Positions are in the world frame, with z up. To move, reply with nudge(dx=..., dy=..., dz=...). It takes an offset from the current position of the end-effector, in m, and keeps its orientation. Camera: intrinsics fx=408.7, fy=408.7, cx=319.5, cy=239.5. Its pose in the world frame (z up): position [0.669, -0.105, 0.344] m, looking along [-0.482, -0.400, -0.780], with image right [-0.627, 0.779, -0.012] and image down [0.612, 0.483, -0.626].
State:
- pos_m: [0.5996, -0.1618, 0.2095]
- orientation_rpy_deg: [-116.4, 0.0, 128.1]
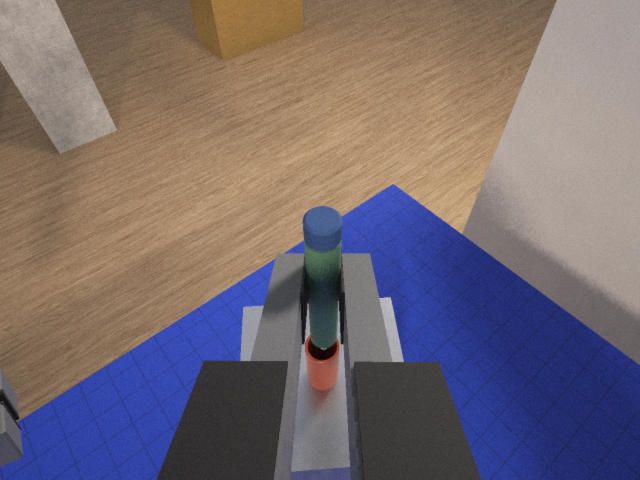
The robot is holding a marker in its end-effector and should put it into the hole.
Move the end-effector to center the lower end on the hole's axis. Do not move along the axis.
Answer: nudge(dx=-0.0010, dy=-0.0019, dz=0.0000)
